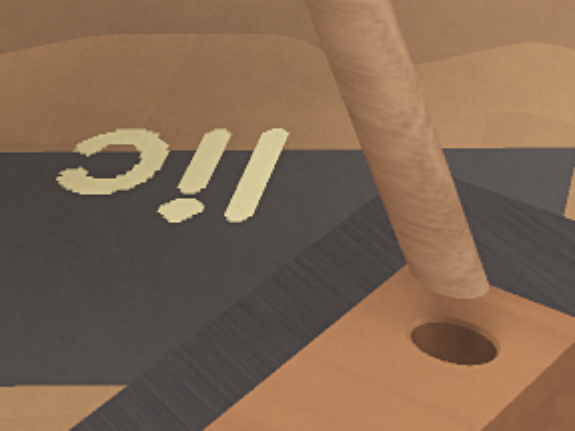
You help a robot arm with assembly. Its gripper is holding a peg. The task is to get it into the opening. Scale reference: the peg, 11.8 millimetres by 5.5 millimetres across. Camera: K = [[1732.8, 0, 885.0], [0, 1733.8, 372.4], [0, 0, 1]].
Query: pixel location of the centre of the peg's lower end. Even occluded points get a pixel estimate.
[449, 278]
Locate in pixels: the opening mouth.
[452, 340]
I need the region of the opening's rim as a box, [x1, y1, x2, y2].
[410, 319, 495, 362]
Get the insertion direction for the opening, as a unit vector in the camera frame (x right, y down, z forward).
[0.01, 0.75, 0.66]
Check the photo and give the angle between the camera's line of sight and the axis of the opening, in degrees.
51
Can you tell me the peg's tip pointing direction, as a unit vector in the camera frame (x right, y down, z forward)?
[0.07, 0.66, 0.75]
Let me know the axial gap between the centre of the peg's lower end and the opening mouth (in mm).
10.5
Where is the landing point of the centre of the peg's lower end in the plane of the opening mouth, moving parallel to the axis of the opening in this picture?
[463, 344]
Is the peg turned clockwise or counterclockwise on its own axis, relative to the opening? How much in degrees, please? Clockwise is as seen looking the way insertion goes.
2° clockwise
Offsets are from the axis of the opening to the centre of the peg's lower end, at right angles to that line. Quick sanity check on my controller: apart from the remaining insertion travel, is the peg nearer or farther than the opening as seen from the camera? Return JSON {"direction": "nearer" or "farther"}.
{"direction": "nearer"}
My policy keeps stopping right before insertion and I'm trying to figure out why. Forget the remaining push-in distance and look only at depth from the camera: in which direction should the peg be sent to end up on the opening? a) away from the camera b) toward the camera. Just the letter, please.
a
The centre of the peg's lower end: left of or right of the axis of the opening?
Right
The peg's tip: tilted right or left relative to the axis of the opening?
Right
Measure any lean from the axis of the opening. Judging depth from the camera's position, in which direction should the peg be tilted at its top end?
Away from the camera's position
